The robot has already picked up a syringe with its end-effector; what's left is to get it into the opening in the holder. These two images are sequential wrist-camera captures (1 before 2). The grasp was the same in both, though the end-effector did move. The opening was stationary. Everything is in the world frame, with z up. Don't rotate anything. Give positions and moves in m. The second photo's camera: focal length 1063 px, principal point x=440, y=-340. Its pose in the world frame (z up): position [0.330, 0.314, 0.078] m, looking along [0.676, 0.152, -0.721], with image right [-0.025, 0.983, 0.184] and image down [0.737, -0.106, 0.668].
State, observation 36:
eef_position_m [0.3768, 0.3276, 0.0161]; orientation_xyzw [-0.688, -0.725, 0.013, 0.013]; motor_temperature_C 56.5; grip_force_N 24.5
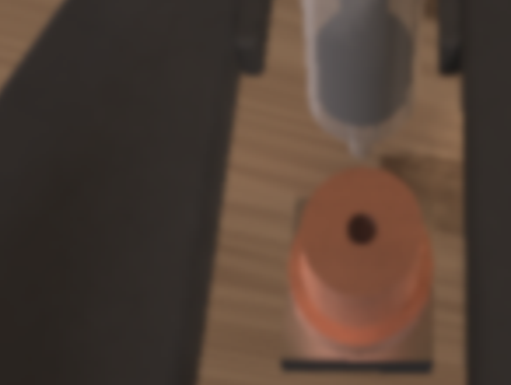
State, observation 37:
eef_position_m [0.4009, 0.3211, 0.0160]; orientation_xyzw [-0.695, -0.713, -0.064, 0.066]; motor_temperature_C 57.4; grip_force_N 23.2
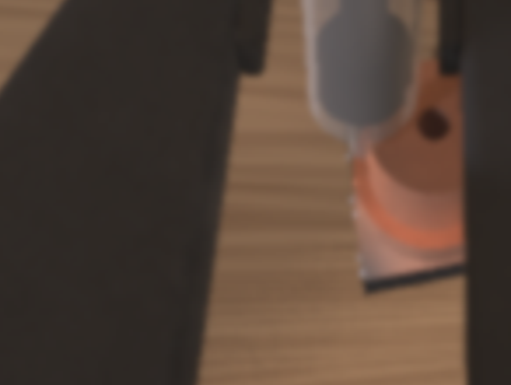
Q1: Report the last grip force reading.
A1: 23.2 N
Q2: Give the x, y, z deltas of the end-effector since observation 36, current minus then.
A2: [0.0241, -0.0065, -0.0001]
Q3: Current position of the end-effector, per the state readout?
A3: [0.4009, 0.3211, 0.0160]
